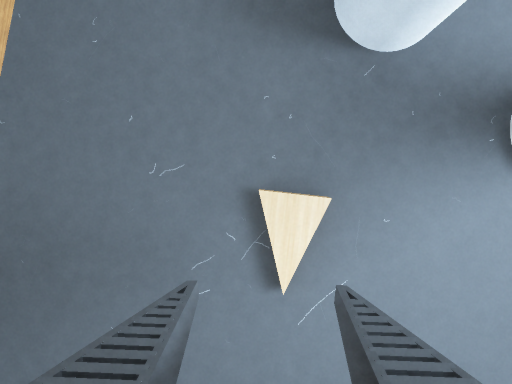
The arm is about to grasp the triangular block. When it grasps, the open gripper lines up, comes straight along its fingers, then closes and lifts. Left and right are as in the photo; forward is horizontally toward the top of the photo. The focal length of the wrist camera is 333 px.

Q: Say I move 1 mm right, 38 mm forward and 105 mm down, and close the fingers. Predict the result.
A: A finger hits the triangular block on the way in.

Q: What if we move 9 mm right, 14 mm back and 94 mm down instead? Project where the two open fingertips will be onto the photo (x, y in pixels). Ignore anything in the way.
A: (237, 262) and (321, 265)

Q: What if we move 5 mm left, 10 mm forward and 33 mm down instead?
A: (202, 251) and (314, 254)

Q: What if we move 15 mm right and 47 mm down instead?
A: (239, 261) and (344, 264)

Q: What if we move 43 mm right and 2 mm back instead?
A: (292, 295) and (432, 300)
